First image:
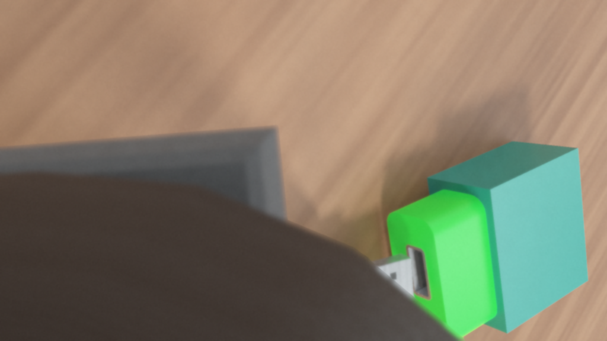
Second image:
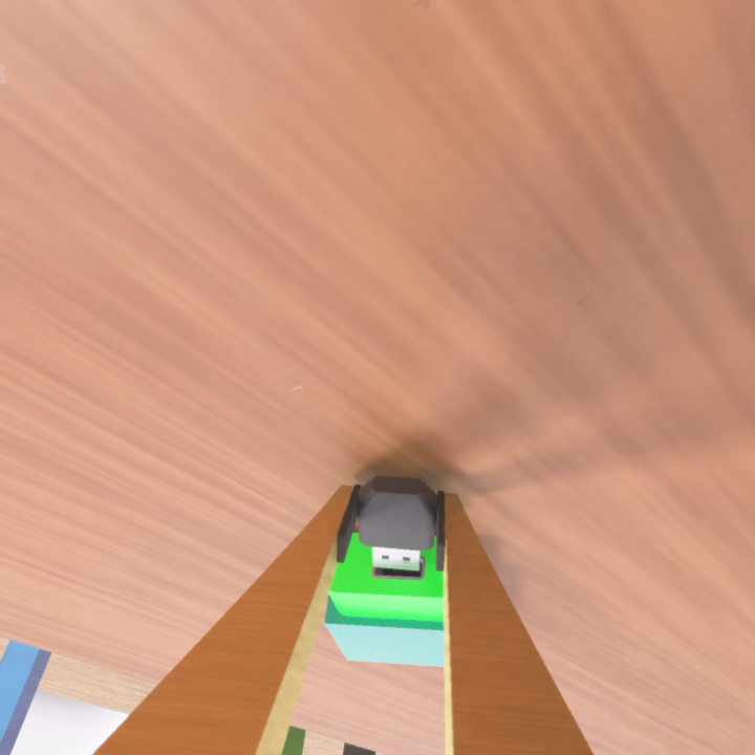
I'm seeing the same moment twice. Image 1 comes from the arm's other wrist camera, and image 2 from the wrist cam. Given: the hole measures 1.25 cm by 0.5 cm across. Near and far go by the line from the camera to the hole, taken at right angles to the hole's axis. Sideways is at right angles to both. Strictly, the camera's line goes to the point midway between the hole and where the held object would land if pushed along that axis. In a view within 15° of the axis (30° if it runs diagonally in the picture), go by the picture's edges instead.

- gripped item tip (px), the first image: [407, 278]
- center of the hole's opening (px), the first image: [418, 272]
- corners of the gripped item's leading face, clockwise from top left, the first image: [400, 252], [411, 257], [414, 303], [403, 298]
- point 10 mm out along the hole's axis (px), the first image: [388, 288]
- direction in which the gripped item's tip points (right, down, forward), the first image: [0.89, -0.17, 0.43]
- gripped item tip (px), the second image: [396, 561]
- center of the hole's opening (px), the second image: [398, 567]
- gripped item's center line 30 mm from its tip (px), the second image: [397, 494]
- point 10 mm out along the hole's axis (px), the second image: [393, 551]
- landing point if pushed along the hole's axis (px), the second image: [398, 567]
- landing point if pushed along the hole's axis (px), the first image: [418, 272]
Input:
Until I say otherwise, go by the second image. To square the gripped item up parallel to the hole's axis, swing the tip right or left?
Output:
right
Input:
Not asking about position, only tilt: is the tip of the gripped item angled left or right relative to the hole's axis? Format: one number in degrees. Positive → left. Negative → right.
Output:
+9
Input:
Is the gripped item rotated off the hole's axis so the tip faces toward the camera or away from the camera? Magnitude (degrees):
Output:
toward, 4°
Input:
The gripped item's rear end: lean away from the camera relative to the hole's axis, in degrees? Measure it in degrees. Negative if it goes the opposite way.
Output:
+4
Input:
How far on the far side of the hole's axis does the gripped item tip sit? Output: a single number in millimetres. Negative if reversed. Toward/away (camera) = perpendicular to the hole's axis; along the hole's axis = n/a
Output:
+0.1
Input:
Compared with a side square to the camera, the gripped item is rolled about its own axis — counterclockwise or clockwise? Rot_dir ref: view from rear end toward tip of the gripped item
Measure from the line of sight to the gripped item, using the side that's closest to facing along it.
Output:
clockwise
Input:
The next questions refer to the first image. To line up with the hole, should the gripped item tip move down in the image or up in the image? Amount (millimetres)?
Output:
up, 0.1 mm
